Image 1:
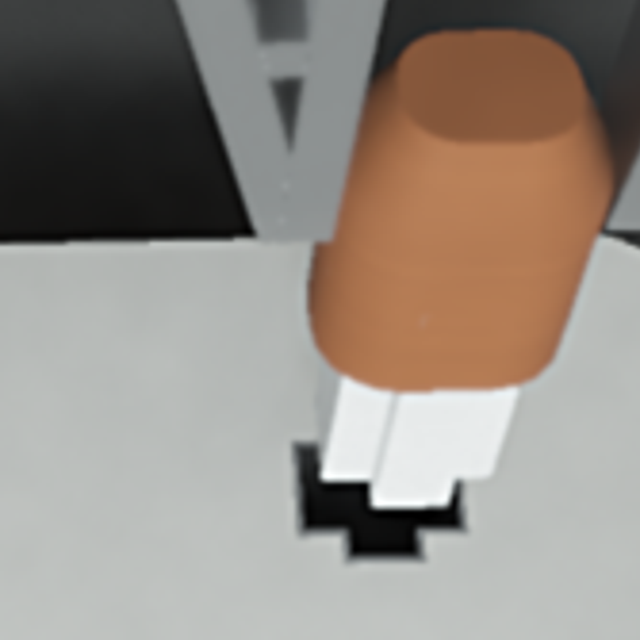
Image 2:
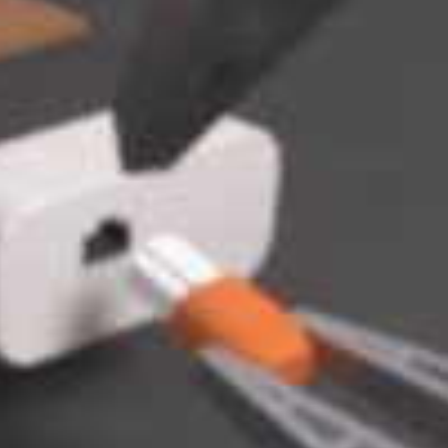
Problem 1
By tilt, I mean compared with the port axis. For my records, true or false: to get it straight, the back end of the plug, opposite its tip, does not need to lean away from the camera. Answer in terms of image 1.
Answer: True
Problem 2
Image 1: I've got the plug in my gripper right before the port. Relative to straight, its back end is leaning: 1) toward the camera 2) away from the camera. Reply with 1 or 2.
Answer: 2
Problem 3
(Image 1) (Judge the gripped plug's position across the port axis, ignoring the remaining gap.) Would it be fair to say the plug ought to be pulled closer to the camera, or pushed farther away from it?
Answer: pushed
